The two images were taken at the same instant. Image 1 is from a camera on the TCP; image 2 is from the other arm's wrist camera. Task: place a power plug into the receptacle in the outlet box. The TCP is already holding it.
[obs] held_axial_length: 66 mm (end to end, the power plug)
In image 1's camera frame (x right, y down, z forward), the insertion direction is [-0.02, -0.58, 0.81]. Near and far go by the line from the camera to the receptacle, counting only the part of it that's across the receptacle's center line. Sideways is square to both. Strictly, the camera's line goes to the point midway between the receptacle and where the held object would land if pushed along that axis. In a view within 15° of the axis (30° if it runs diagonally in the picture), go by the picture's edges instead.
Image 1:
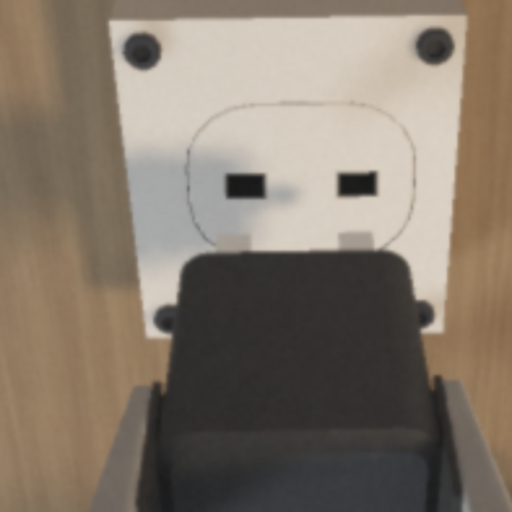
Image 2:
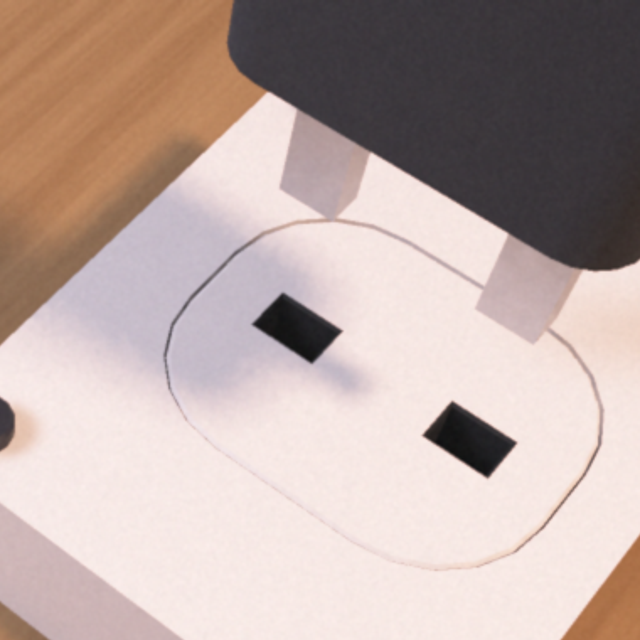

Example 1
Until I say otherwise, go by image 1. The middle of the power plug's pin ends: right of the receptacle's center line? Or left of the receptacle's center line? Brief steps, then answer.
Leading end at (294, 240), receptacle at (301, 185)
Gap along the axis ≈ 19.4 mm
Pushed straight in, it lands at (293, 187)
Its miss has a component of 7.7 px left
Scale that way ≈ 5.08 px/mm
Offset = 7.7 / 5.08 = 1.5 mm
=> left
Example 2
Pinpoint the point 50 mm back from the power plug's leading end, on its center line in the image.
(298, 425)
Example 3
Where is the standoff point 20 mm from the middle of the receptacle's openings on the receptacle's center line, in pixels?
(303, 240)
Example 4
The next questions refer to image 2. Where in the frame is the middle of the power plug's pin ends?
(412, 255)
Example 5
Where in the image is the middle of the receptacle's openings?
(381, 382)
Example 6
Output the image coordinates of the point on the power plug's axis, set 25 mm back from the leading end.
(492, 41)
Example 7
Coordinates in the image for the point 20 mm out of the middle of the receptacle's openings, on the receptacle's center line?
(430, 257)
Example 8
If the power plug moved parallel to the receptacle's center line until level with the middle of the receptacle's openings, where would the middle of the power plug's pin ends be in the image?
(367, 376)
